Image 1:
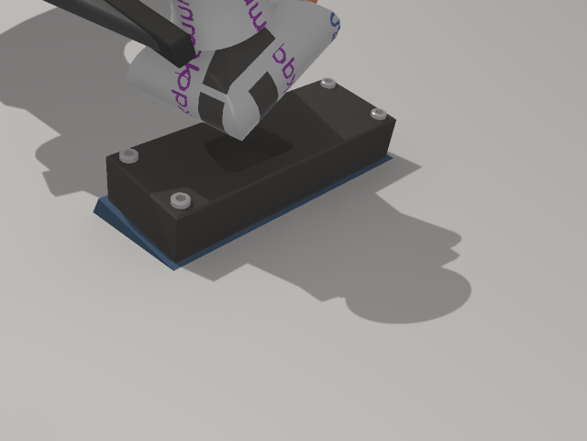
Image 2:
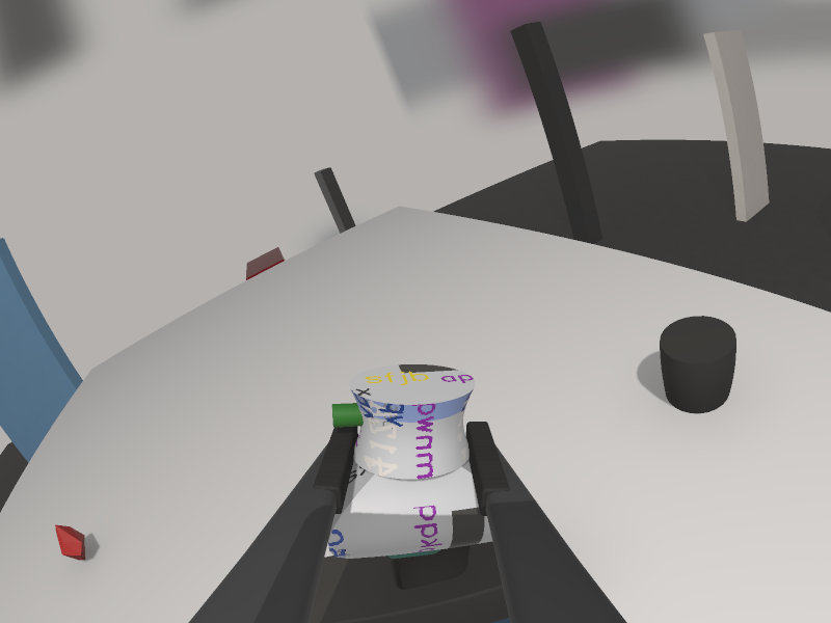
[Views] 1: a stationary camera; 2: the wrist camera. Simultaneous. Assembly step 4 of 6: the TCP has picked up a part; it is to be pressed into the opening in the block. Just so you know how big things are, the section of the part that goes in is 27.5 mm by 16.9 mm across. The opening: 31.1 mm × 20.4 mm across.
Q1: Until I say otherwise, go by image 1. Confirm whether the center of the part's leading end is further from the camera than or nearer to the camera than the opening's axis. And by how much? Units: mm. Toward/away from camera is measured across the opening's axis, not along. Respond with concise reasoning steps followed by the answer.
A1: Image 1: tip at x=247, y=103, opening at x=246, y=145
Image 2: tip at x=410, y=544, opening at x=430, y=562
Let g be the gap along the axis, d the offset away from image 1's camera, and s the offset to the right in image 1
s ≈ -1.1 mm
In image 1 it looks 14.6 mm out along the axis: 0.83 g + 0.56 d = 14.6
In image 2 it looks -2.8 mm across the axis (right is positive): -0.89 d - 0.46 s = -2.8
Solving: g = 15.1 mm, d = 3.7 mm
Answer: 3.7 mm further
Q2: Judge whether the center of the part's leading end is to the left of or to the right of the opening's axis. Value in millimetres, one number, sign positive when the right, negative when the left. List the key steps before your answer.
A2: Tip at x=247, y=103, opening at x=246, y=145
Gap along the axis ≈ 15.1 mm
Pushed straight in, it lands at x=243, y=139
Its miss has a component of 3.1 px to the left
Scale that way ≈ 2.75 px/mm
Offset = 3.1 / 2.75 = 1.1 mm
Answer: -1.1
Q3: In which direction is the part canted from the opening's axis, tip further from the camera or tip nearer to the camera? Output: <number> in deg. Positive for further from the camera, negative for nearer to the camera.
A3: 16
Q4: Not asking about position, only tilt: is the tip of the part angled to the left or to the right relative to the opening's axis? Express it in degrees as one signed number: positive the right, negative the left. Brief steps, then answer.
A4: Tip at x=247, y=103
30 mm back along its center line: x=230, y=35
If it were straight, that would be at x=256, y=22
The difference has a component of 24.1 px to the left
At about 3.17 px/mm, that's 24.1 / 3.17 = 7.6 mm
Its rear end leans asin(7.6 / 30) = 15° that way, so its tip points to the right
Answer: 15
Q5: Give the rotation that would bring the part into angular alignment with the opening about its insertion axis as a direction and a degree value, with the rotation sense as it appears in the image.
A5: clockwise 11 deg
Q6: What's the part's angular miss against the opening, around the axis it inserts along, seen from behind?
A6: 11 degrees counterclockwise
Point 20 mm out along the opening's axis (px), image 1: x=251, y=97
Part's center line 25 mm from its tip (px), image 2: x=411, y=489
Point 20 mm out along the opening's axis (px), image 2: x=410, y=527
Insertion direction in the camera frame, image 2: [0.36, 0.91, 0.22]
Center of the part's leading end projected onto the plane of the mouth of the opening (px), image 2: x=425, y=570
